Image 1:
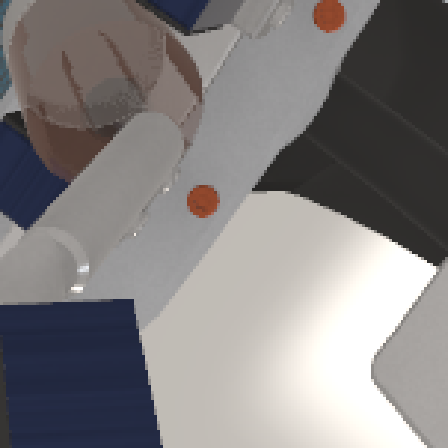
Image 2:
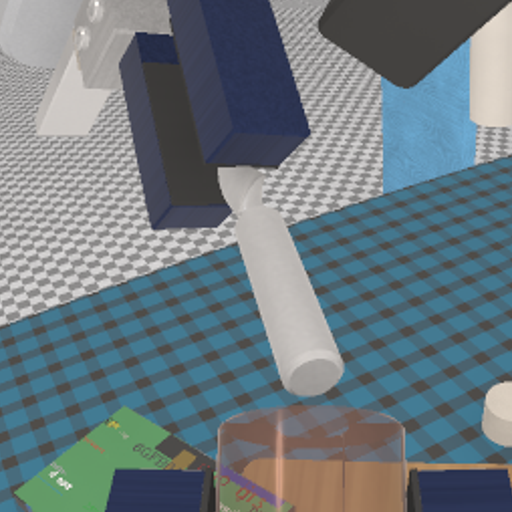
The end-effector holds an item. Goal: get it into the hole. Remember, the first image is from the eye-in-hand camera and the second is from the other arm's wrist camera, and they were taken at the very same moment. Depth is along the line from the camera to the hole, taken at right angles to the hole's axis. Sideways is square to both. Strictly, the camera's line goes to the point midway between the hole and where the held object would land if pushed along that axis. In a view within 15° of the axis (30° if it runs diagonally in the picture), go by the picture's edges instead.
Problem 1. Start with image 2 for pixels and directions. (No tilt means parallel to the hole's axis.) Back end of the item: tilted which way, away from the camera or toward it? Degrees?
Away from the camera, 27°
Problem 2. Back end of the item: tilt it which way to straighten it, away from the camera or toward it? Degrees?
Toward the camera, 27°
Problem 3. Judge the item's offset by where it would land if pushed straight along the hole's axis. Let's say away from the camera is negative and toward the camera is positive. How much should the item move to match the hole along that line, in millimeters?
-3.4 mm
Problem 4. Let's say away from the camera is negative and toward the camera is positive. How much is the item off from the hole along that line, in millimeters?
+3.4 mm
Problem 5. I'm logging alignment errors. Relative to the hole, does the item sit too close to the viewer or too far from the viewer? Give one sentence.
It sits too close to the viewer.
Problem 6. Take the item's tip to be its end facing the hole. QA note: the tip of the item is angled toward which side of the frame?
Right
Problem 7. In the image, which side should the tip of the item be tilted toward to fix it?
Left
